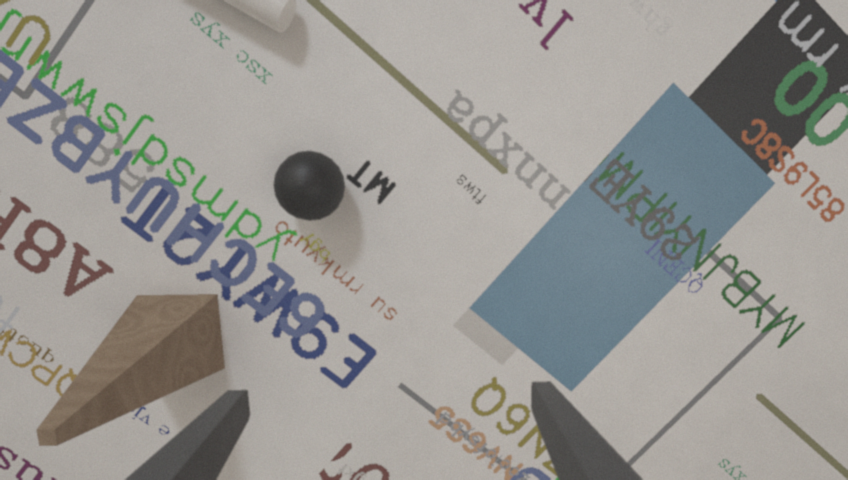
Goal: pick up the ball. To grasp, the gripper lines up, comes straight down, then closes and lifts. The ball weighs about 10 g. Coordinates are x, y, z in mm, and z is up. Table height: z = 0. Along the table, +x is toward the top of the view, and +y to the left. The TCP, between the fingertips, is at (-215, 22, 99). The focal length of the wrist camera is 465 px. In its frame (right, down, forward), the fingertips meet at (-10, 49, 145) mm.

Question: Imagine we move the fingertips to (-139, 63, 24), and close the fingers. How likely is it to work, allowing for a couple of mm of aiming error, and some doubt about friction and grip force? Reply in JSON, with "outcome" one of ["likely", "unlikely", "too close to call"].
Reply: {"outcome": "unlikely"}
